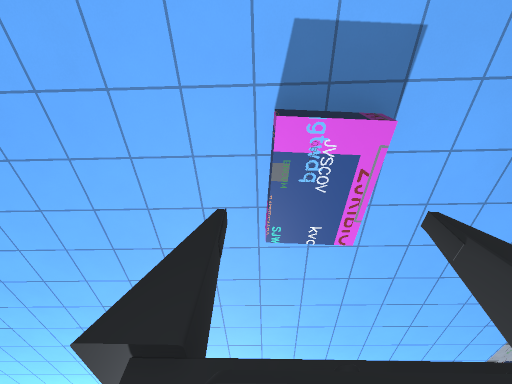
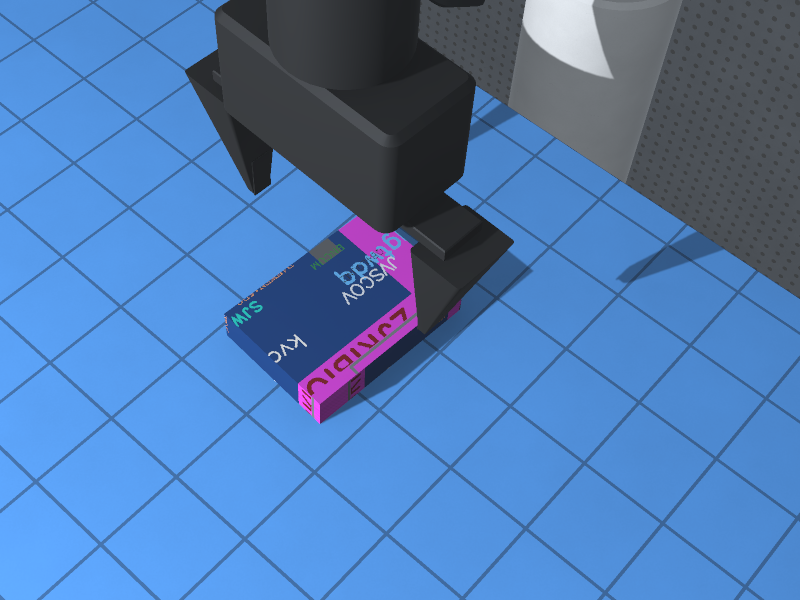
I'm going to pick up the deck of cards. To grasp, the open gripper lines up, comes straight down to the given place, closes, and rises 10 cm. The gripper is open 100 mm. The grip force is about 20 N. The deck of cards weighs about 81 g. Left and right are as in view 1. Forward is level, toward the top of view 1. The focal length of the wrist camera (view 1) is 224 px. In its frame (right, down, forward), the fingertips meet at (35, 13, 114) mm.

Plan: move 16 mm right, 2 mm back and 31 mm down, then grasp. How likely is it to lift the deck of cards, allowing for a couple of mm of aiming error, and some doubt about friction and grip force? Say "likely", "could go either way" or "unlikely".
could go either way

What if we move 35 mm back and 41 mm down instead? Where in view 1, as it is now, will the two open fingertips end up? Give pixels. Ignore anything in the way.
(236, 220) and (371, 221)

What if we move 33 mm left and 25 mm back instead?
(172, 251) and (348, 253)

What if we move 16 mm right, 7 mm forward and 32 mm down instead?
(258, 174) and (421, 176)

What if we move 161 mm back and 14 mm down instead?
(240, 344) and (347, 346)
